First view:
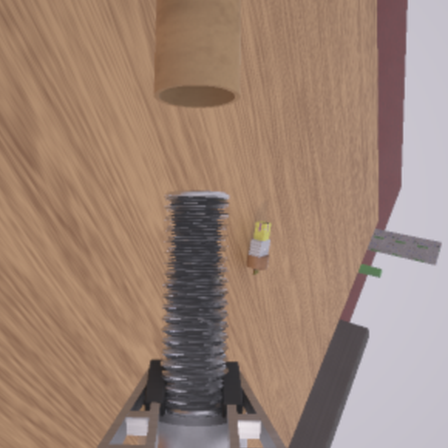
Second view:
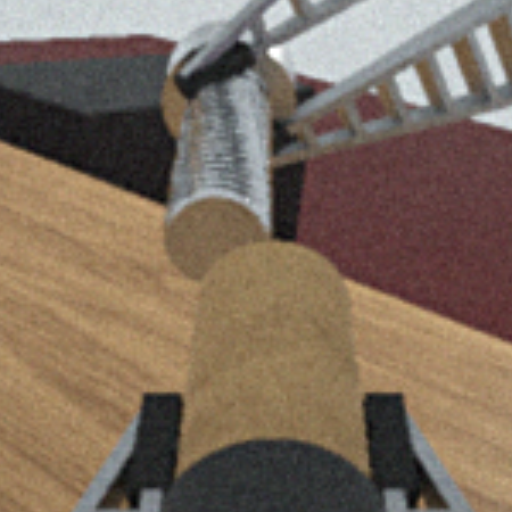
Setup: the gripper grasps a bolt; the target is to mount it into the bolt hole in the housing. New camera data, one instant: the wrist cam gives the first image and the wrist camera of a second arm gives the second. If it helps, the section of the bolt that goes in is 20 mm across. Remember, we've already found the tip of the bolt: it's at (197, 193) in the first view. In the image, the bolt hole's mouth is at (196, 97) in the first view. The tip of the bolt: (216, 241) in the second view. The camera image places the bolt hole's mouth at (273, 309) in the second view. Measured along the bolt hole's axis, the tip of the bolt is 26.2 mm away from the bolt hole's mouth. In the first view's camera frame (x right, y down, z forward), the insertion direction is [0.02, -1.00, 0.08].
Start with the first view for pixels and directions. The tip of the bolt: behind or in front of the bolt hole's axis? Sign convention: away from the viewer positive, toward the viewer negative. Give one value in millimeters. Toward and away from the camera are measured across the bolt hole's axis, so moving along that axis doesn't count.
10.7
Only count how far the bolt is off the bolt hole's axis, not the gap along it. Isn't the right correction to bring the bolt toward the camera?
Yes
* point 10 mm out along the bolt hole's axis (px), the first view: (196, 132)
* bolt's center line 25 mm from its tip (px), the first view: (195, 278)
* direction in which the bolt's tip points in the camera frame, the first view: [0.02, -1.00, 0.08]
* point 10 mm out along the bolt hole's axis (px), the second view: (273, 274)
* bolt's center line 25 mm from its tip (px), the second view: (222, 176)
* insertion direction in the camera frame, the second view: [0.00, 0.32, -0.95]
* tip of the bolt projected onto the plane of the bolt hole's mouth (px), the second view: (208, 329)
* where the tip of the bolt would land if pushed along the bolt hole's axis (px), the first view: (198, 107)
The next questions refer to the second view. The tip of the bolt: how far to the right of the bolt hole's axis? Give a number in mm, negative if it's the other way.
-10.0
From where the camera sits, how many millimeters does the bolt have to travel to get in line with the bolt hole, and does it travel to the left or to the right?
10.0 mm, to the right
